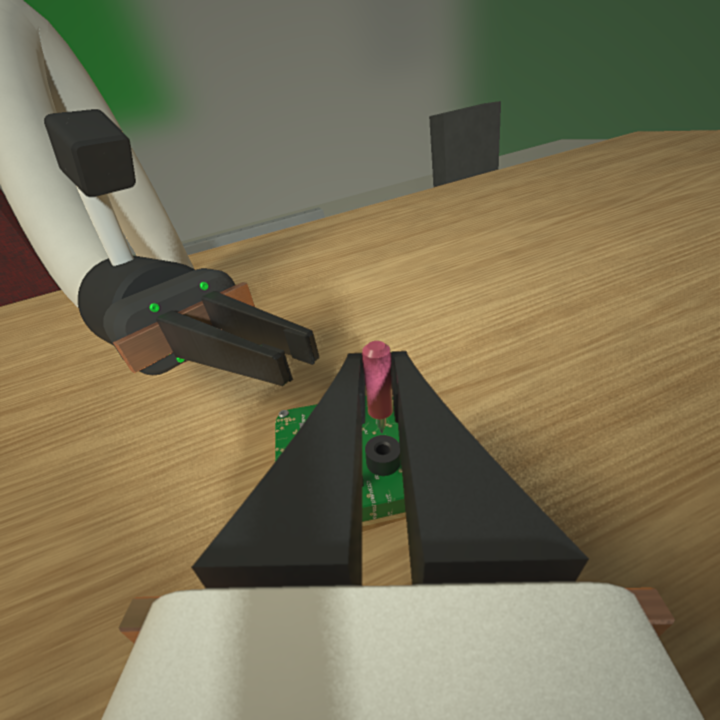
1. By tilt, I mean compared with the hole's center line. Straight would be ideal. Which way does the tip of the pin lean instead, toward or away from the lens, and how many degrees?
Away from the lens, 3°
